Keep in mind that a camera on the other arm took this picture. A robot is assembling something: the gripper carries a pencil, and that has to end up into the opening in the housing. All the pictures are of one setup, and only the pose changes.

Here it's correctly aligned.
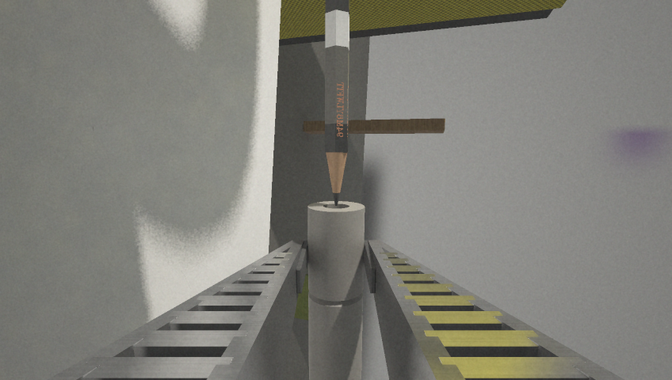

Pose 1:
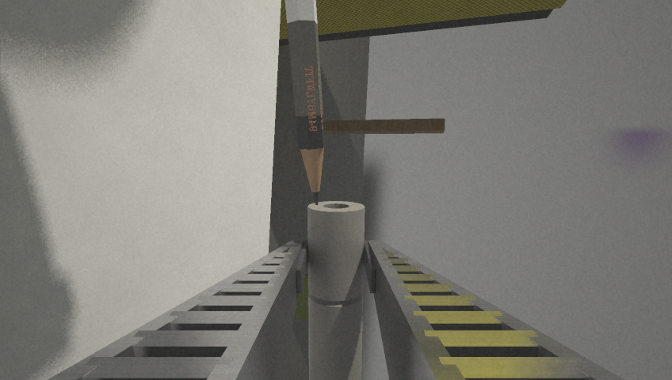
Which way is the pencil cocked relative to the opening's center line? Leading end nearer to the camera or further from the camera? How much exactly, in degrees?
Further, 9°

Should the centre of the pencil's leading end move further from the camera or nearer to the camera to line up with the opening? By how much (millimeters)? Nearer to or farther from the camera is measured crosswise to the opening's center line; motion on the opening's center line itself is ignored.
Further, 7 mm
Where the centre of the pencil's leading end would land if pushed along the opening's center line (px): (316, 211)

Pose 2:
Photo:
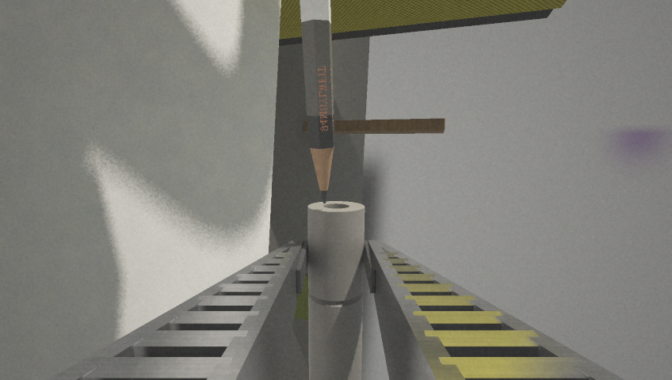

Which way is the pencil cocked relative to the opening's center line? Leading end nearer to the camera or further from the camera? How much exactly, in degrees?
Further, 11°

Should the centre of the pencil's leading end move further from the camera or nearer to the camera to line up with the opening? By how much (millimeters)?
Further, 6 mm
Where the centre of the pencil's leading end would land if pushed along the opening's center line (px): (324, 210)

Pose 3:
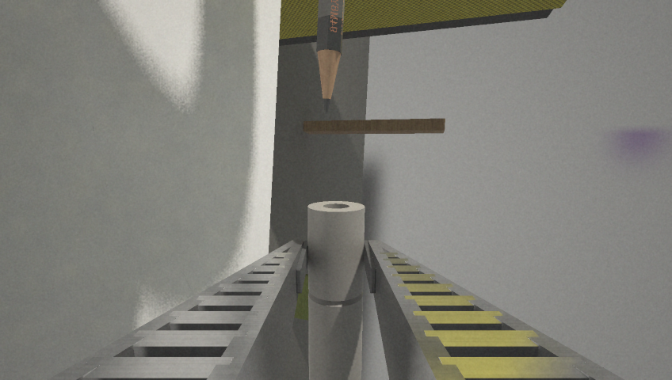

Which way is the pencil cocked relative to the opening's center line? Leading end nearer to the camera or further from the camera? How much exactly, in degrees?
Further, 2°

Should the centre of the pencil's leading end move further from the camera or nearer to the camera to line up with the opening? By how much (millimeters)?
Further, 3 mm
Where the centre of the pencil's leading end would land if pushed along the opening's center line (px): (325, 208)

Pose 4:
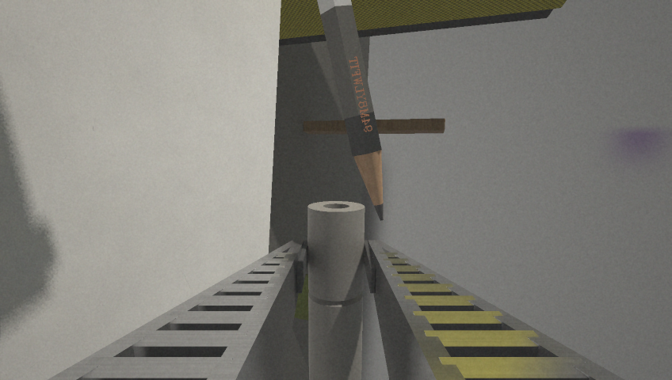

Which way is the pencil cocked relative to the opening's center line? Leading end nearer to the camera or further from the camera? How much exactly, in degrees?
Further, 4°

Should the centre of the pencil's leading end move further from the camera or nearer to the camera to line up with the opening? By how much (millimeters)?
Further, 20 mm
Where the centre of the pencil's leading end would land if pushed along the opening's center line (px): (381, 223)

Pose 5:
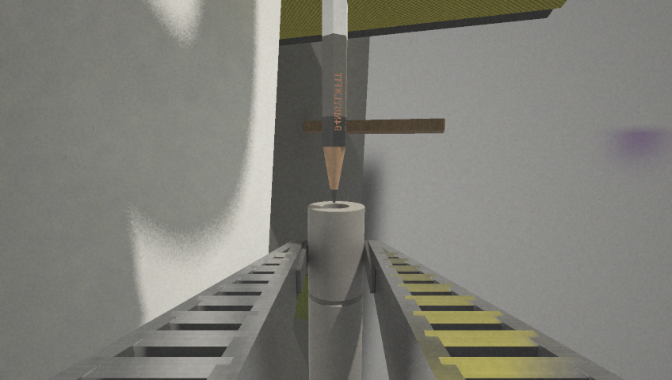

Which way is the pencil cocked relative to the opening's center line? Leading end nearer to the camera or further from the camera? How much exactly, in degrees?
0°

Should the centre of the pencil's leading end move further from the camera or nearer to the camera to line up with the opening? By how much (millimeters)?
Further, 4 mm
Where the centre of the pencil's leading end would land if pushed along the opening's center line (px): (333, 208)

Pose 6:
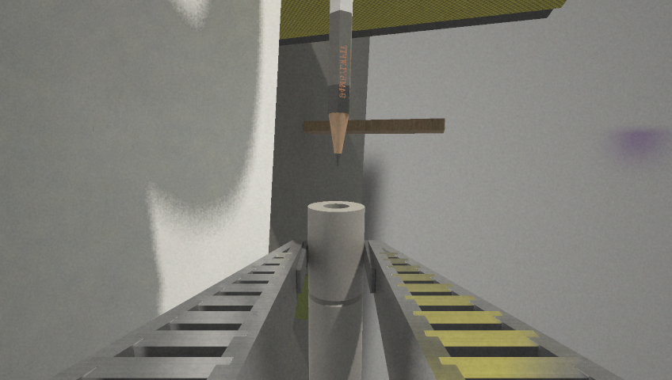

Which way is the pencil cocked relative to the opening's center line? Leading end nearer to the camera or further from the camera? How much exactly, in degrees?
Nearer, 2°

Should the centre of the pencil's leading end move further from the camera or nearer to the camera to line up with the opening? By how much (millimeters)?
Nearer, 4 mm
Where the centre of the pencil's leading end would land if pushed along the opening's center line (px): (337, 203)

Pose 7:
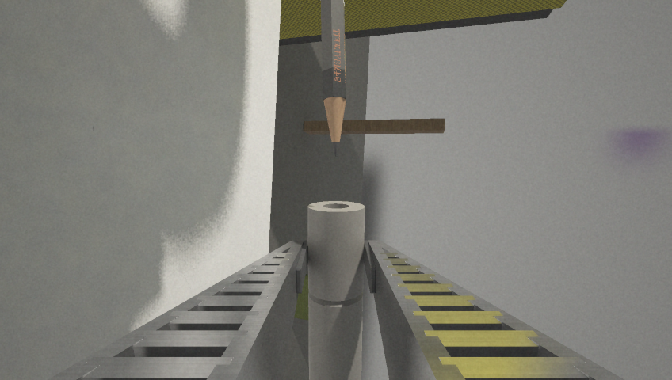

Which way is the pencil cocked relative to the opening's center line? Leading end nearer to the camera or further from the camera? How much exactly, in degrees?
Nearer, 10°

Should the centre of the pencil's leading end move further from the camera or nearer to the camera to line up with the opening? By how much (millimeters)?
Further, 4 mm
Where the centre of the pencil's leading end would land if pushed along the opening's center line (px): (335, 208)
